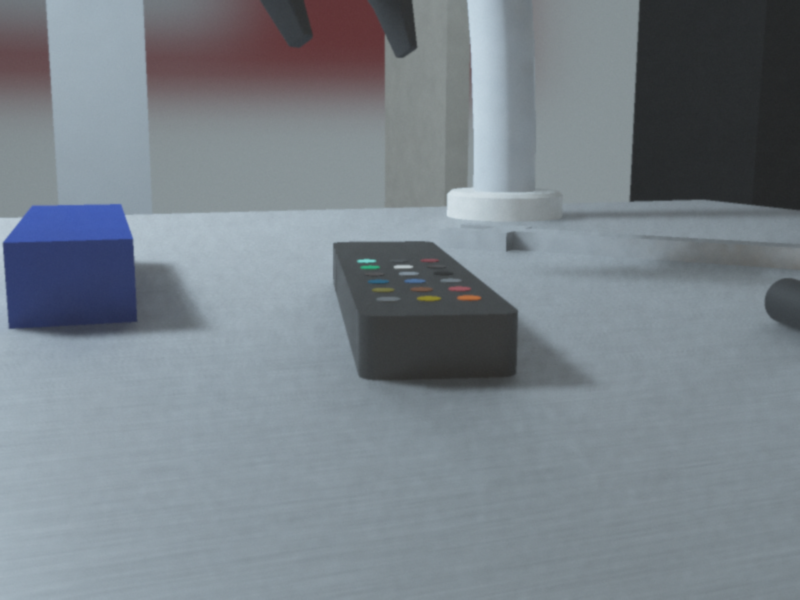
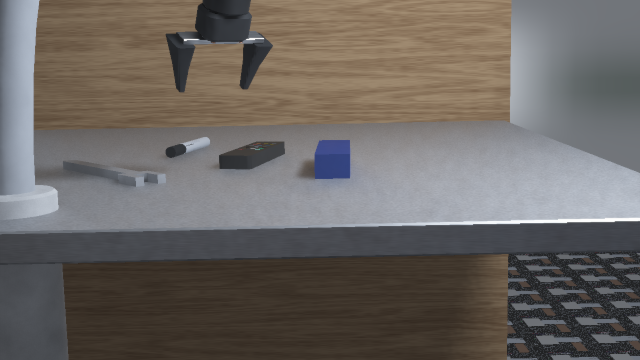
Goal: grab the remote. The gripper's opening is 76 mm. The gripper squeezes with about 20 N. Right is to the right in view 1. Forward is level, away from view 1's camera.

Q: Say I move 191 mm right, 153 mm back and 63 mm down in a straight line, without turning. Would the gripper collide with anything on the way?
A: No.
